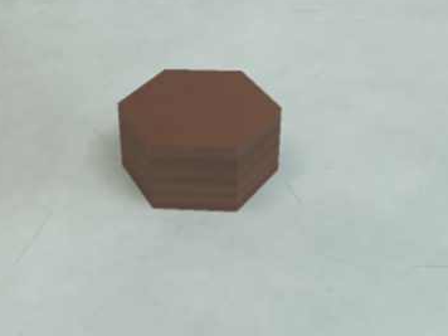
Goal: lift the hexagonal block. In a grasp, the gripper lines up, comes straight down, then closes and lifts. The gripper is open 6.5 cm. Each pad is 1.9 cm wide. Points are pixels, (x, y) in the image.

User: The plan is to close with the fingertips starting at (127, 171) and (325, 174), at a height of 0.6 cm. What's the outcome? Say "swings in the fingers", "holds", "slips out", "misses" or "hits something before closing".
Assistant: hits something before closing
